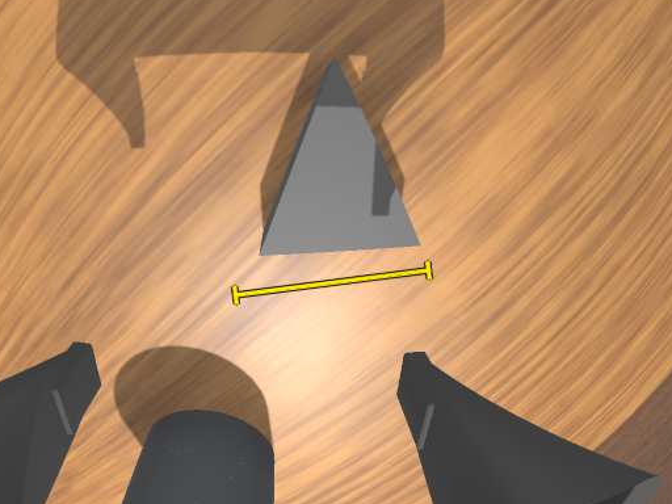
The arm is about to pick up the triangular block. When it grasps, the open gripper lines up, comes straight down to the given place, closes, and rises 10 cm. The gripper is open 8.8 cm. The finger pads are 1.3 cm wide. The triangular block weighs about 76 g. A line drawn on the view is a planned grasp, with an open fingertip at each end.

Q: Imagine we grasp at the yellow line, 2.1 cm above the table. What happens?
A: The fingers miss it, and close on air.
